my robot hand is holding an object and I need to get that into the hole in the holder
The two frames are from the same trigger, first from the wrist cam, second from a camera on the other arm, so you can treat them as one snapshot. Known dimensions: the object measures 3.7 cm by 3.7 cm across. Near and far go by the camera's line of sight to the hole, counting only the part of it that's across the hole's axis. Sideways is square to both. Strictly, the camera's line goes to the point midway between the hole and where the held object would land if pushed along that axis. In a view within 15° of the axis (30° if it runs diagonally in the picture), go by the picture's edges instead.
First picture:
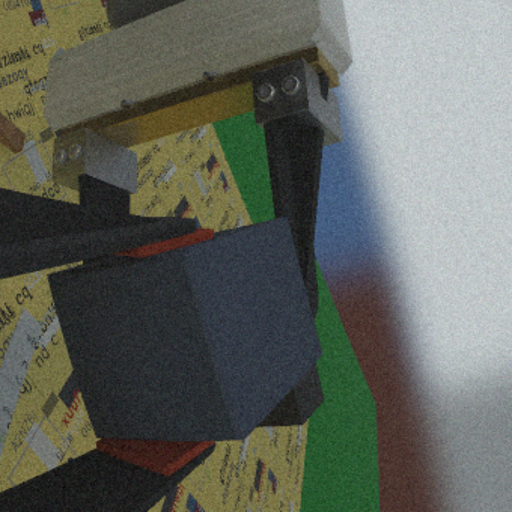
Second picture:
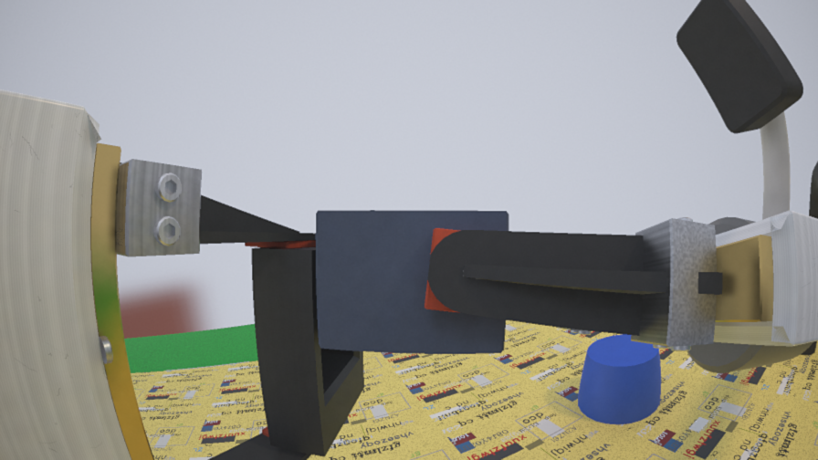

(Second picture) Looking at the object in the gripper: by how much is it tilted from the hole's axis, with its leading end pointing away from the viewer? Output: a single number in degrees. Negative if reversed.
-3

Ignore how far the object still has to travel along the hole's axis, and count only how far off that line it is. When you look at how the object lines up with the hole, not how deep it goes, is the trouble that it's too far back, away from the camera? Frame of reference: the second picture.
No

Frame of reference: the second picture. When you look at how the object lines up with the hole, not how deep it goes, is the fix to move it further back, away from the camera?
Yes

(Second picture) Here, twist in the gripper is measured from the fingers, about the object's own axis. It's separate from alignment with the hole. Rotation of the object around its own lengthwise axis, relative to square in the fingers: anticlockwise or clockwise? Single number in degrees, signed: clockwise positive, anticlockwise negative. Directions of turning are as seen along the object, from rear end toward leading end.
-12
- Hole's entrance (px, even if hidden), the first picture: (193, 338)
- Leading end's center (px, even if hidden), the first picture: (242, 296)
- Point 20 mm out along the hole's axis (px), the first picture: (153, 357)
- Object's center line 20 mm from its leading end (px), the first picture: (206, 316)
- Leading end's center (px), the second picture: (334, 272)
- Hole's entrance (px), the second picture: (342, 323)
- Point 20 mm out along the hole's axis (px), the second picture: (399, 326)
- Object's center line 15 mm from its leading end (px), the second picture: (381, 273)
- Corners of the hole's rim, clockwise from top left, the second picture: (320, 274), (356, 262), (358, 356), (326, 398)
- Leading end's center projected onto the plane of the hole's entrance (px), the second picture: (331, 271)
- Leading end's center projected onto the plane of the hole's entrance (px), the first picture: (244, 295)
